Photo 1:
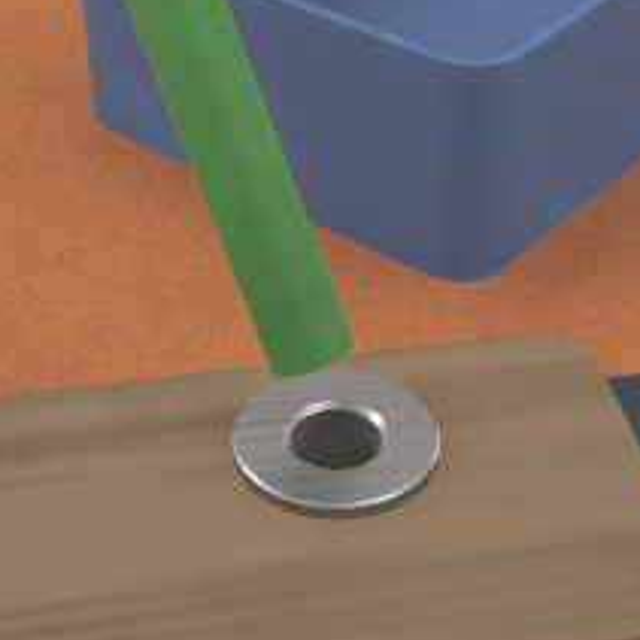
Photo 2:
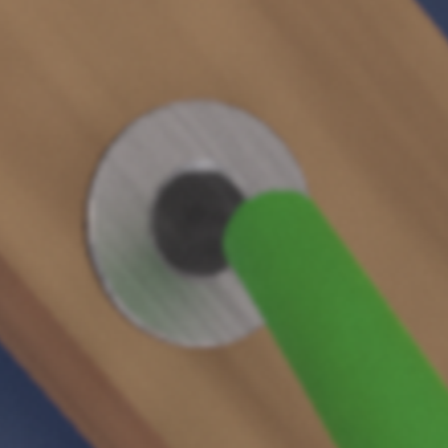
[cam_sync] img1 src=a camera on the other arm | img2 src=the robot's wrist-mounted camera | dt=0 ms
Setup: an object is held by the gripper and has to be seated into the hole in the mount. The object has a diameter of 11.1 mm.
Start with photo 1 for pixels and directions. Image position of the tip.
(313, 358)
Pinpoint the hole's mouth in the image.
(336, 434)
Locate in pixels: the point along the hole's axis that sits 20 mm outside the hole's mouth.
(337, 313)
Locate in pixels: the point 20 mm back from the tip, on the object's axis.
(257, 212)
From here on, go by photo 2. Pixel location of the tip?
(274, 236)
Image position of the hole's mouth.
(205, 222)
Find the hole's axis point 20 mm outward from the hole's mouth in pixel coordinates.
(282, 212)
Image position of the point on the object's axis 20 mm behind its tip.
(333, 327)
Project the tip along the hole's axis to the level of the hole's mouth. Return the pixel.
(223, 242)
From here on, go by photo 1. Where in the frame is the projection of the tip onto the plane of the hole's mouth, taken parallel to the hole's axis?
(313, 437)
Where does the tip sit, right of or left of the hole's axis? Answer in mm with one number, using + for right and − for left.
-3.1
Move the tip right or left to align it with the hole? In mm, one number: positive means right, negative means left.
3.1
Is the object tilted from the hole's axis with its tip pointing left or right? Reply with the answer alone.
Right
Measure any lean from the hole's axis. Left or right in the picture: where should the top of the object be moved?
Right
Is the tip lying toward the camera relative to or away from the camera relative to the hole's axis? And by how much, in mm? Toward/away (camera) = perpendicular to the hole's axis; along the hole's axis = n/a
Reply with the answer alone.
0.8 mm toward
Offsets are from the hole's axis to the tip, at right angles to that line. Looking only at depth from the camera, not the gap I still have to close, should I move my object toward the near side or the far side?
Toward the far side.
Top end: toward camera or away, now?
away
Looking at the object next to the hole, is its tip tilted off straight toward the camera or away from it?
Its tip is tilted off toward the camera.
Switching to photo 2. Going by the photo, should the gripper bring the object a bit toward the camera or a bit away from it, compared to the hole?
A bit toward the camera, 2.0 mm.
